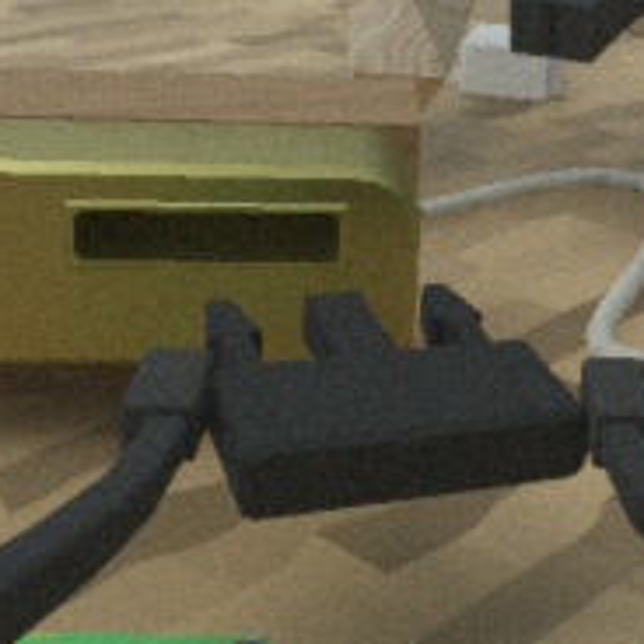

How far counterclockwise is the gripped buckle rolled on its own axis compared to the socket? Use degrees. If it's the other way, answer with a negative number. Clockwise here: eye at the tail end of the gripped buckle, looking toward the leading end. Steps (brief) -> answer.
Across its leading end, its midline runs from (204, 322) to (445, 303)
Matched to the socket, that would run from (204, 326) to (445, 299)
So it's rolled about 2° clockwise
Answer: -2
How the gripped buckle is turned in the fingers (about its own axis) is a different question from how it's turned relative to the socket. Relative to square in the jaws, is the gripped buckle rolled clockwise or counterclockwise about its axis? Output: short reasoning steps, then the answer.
Across its leading end, its midline runs from (204, 322) to (445, 303)
Square in the fingers, that would run from (204, 327) to (445, 299)
So it's rolled about 2° clockwise
Answer: clockwise
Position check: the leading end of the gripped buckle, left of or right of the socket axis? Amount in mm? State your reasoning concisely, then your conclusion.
Leading end at (329, 312), socket at (208, 237)
Gap along the axis ≈ 23.3 mm
Pushed straight in, it lands at (332, 250)
Its miss has a component of 124.4 px right
Scale that way ≈ 6.82 px/mm
Offset = 124.4 / 6.82 = 18.2 mm
Answer: 18.2 mm right
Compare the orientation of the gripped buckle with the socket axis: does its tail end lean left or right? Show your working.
Leading end at (329, 312)
30 mm back along its center line: (396, 419)
If it were straight, that would be at (324, 417)
The difference has a component of 72.2 px right
At about 8.65 px/mm, that's 72.2 / 8.65 = 8.3 mm
Its tail end leans asin(8.3 / 30) = 16° that way, so its leading end points left
Answer: right
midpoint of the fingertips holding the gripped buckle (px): (399, 379)
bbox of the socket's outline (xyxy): [72, 209, 339, 263]
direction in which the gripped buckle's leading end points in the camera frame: [-0.39, -0.31, 0.86]
